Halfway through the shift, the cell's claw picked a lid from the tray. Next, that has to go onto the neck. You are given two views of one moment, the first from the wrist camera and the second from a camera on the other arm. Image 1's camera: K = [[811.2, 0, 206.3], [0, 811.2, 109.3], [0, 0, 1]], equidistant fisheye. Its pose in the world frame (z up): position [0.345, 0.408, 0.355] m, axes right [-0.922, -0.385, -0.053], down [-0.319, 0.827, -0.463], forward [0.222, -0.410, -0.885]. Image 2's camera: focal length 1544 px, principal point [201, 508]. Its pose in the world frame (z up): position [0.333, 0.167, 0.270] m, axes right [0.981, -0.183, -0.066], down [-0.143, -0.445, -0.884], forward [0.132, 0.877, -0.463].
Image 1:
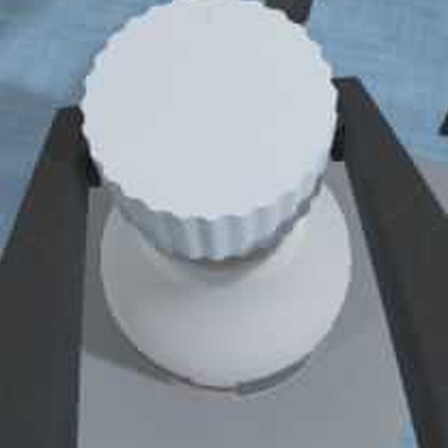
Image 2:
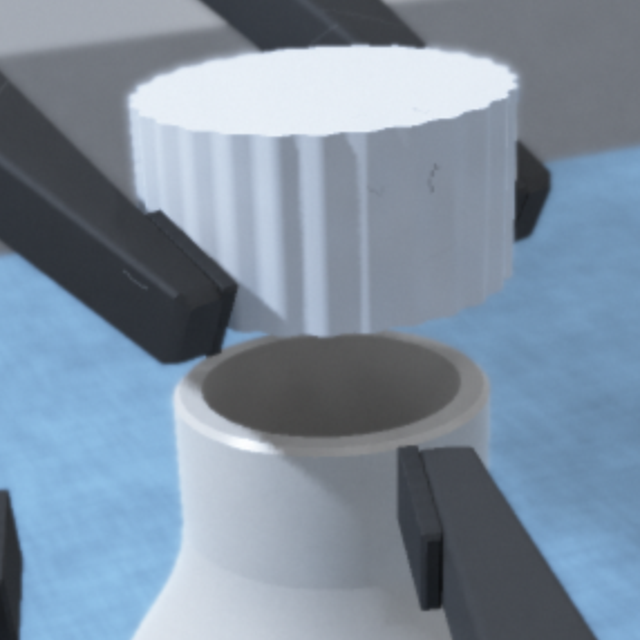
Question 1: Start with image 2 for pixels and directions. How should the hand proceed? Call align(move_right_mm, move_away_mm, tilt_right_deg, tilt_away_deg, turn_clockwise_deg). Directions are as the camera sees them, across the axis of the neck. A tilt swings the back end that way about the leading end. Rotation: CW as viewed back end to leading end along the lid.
align(0.0, 0.0, 0, 0, 0)
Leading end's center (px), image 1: [214, 151]
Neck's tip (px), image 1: [217, 180]
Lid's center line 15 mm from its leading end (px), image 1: [210, 118]
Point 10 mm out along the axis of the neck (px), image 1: [215, 162]
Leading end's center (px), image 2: [326, 269]
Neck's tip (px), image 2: [330, 382]
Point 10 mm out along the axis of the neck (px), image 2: [328, 309]
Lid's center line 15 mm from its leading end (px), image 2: [323, 150]
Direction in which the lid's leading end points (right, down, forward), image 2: [0.07, 0.88, 0.46]
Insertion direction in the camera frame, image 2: [0.07, 0.88, 0.46]
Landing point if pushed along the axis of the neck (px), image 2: [330, 382]
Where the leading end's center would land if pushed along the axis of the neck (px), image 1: [217, 180]
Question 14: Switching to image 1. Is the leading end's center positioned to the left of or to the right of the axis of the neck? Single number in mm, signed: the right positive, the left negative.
0
